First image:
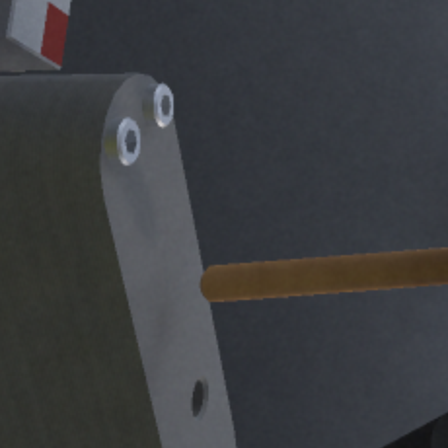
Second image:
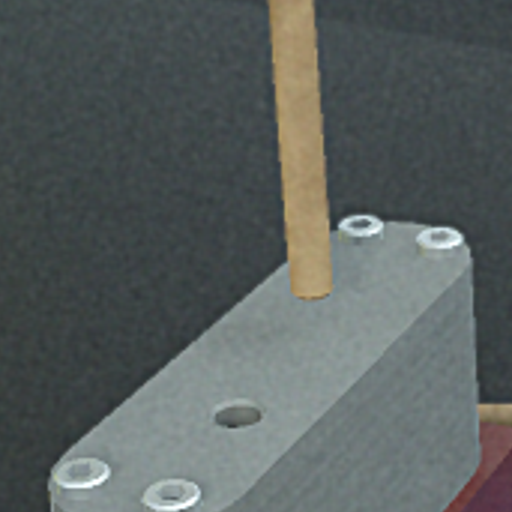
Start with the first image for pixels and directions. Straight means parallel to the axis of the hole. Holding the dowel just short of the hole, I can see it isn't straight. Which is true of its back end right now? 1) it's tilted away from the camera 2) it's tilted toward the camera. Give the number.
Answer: 2

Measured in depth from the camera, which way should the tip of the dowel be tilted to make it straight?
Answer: Toward the camera

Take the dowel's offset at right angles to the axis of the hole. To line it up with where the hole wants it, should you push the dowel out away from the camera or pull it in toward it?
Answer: Push out

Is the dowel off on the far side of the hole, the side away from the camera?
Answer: No

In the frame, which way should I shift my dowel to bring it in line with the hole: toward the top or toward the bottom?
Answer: bottom

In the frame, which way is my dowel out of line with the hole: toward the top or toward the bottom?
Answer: top

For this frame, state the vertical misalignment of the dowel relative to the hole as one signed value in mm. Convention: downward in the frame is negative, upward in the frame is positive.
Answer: +14.6 mm

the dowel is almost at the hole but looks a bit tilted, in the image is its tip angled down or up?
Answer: its tip is angled down.

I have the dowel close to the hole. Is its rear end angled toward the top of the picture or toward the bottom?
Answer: Top

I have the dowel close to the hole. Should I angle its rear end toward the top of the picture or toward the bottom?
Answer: Bottom
